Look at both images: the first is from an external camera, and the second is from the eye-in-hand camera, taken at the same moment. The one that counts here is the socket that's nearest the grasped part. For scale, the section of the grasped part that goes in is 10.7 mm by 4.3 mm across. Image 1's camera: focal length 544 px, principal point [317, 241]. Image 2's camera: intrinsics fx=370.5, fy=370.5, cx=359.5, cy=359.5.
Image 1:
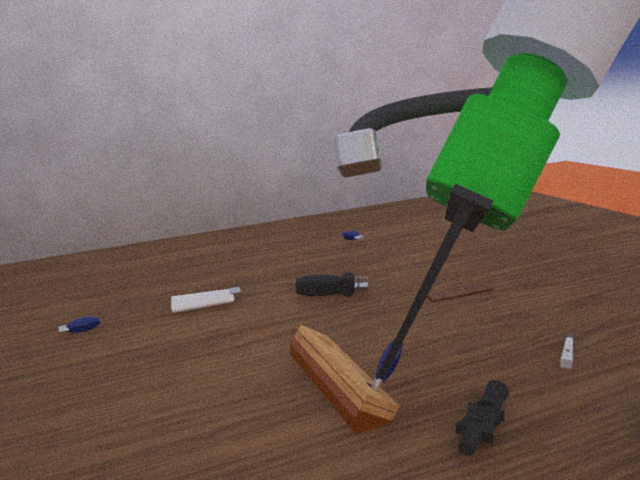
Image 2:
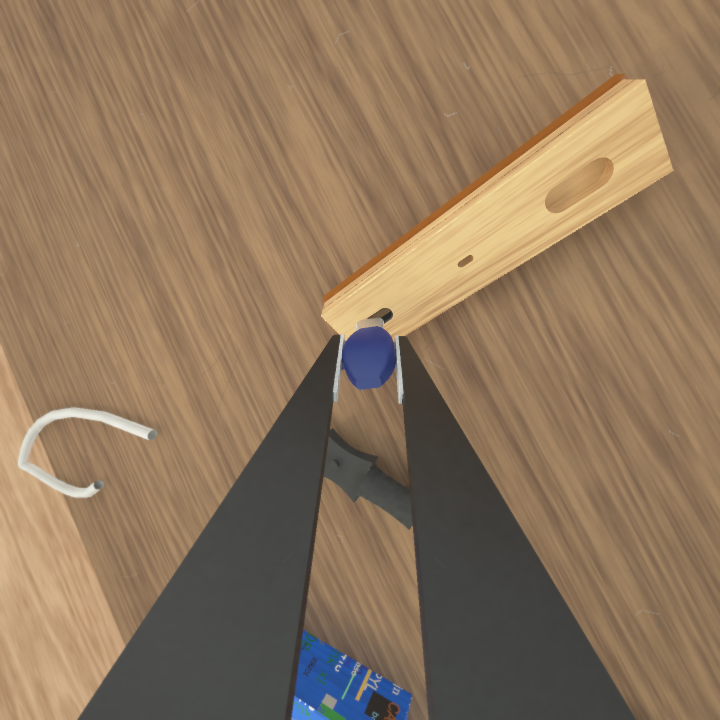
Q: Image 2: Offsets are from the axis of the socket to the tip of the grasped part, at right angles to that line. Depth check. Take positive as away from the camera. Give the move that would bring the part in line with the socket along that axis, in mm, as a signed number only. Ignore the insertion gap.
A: -1.8

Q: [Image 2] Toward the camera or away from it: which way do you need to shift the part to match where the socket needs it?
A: Toward

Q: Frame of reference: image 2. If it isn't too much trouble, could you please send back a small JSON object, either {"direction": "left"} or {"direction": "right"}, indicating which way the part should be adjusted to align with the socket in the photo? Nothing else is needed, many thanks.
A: {"direction": "right"}

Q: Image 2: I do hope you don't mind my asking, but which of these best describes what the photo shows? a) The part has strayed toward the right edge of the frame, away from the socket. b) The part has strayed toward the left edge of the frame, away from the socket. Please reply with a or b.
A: b

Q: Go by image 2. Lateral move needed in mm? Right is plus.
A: 3.1 mm

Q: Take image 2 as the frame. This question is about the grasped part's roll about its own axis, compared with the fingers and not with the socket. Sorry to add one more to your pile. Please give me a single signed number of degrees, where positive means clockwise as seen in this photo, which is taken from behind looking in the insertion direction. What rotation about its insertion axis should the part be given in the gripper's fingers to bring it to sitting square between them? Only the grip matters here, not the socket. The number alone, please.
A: 11.2

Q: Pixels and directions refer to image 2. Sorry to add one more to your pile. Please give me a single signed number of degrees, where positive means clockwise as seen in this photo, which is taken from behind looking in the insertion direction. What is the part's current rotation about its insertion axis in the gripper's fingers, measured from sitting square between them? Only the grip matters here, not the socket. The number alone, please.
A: -11.2

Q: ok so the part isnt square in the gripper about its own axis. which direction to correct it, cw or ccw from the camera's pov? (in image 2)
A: cw

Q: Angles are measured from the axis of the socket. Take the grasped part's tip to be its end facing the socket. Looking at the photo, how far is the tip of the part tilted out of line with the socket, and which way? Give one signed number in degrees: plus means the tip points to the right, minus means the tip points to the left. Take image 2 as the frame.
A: -1.6°

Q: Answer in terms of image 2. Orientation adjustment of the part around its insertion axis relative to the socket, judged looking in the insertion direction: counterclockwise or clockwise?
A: counterclockwise

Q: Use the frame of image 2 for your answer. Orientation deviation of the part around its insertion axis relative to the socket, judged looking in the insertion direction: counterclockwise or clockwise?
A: clockwise

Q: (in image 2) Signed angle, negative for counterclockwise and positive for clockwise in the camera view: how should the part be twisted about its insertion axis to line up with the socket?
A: -28.8°
